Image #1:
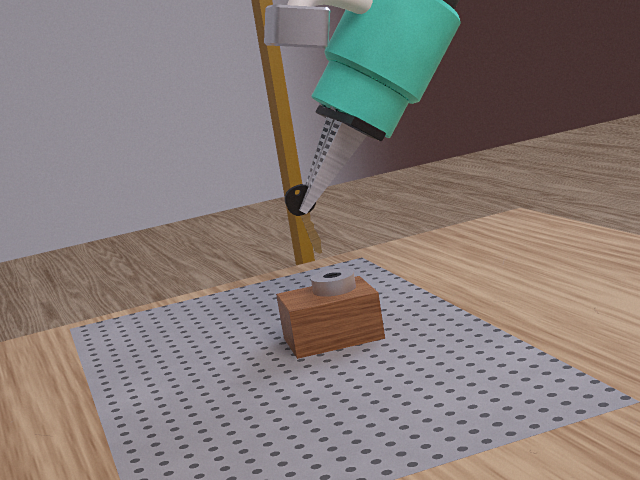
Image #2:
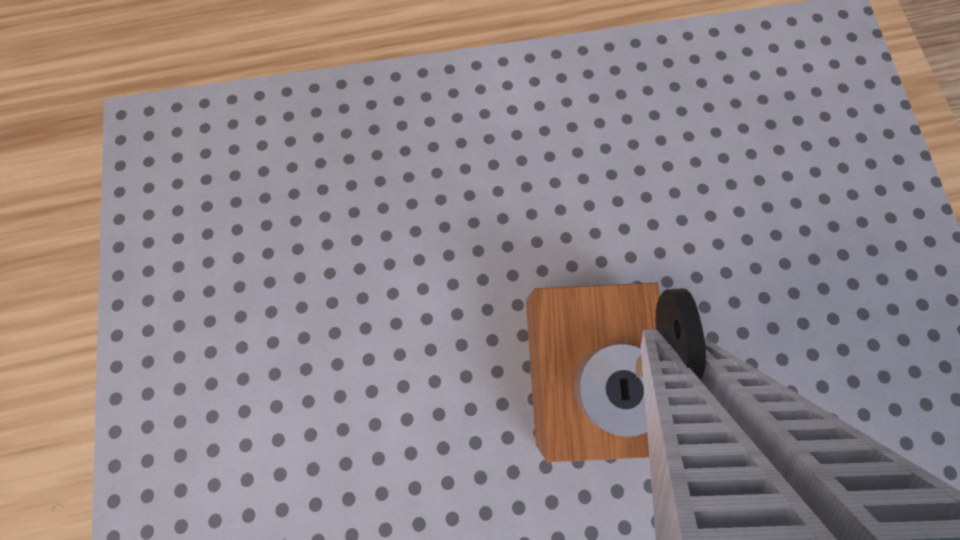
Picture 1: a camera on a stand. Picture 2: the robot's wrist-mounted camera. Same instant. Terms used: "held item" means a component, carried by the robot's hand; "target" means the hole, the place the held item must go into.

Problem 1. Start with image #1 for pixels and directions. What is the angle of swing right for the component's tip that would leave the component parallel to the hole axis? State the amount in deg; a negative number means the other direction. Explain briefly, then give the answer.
Tip at (320, 252)
30 mm back along its center line: (305, 213)
If it were straight, that would be at (313, 209)
The difference has a component of 8.7 px left
At about 1.52 px/mm, that's 8.7 / 1.52 = 5.7 mm
Its back end leans asin(5.7 / 30) = 11° that way, so its tip points right
Answer: -11
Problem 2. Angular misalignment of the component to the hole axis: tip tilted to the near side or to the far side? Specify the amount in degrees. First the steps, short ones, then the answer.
If it were straight, the component would be seen about 76° from end-on
It's seen about 68° from end-on
Its back end leans 76 - 68 = 8° to the near side, so its tip points to the far side
Answer: 8 degrees to the far side
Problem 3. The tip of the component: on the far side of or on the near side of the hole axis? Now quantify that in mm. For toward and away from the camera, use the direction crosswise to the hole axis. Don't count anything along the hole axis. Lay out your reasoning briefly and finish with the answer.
Image #1: tip at (320, 252), hole at (332, 275)
Image #2: tip at (640, 373), hole at (624, 389)
Let g be the gap along the axis, d the offset away from image #1's camera, and s the offset to the right in image #1
s ≈ -5.3 mm
In image #1 it looks 16.0 mm out along the axis: 0.96 g + 0.27 d = 16.0
In image #2 it looks 3.9 mm out along the axis: 0.3 g + 0.95 d + 0.02 s = 3.9
Solving: g = 17.0 mm, d = -1.1 mm
Answer: 1.1 mm to the near side
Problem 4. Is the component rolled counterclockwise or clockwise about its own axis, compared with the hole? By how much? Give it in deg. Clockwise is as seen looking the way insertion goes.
1 degree clockwise
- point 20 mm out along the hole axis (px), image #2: (646, 393)
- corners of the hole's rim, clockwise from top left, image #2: (619, 378), (627, 378), (630, 400), (621, 400)
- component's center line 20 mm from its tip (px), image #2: (656, 358)
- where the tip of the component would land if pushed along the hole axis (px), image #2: (622, 372)
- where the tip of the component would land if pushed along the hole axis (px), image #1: (324, 276)
